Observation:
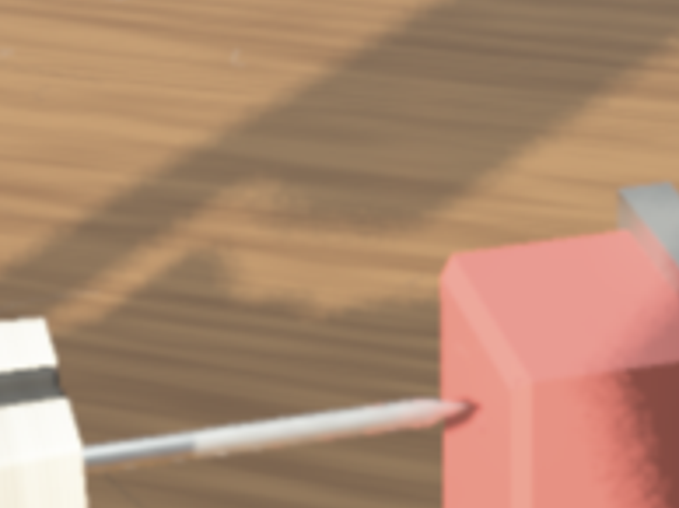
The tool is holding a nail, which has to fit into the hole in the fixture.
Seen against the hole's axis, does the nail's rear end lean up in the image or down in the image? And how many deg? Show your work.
Tip at (466, 406)
30 mm back along its center line: (114, 456)
If it were straight, that would be at (114, 456)
The difference has a component of 0.0 px up in the image
At about 12.14 px/mm, that's 0.0 / 12.14 = 0.0 mm
Its rear end leans asin(0.0 / 30) = 0° that way
=> 0°
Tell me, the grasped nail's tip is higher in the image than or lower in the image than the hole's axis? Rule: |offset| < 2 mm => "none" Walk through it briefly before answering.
Tip at (466, 406), hole at (480, 418)
Gap along the axis ≈ 1.3 mm
Pushed straight in, it lands at (481, 404)
Its miss has a component of 13.6 px up in the image
Scale that way ≈ 11.88 px/mm
Offset = 13.6 / 11.88 = 1.1 mm
=> none
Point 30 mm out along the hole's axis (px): (130, 468)
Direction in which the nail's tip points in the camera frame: [0.98, -0.14, 0.14]
